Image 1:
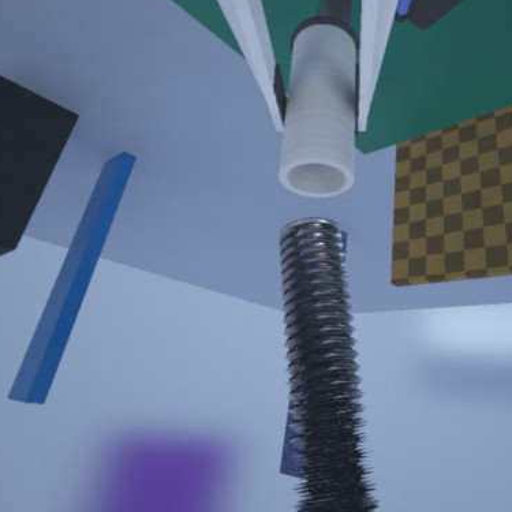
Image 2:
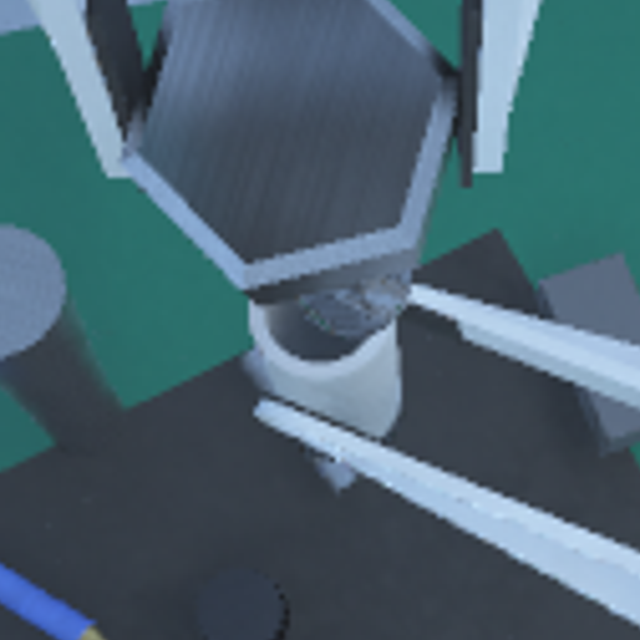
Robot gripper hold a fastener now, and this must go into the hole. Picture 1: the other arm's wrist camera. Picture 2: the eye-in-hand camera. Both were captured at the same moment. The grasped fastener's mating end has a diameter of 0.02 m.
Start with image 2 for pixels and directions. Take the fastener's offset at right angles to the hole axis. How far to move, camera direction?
4.4 mm away from the camera.
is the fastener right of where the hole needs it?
yes
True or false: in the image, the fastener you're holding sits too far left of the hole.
False
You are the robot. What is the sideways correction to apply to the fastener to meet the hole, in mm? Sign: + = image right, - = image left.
-6.7 mm
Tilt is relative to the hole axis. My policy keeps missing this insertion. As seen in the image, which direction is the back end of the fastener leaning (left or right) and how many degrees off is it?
Left, 2 degrees
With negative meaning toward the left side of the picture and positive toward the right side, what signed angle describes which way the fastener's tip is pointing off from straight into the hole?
+2°
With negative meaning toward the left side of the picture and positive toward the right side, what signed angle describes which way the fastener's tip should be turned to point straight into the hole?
-2°
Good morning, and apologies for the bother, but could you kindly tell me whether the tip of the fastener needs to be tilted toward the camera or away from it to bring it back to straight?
Toward
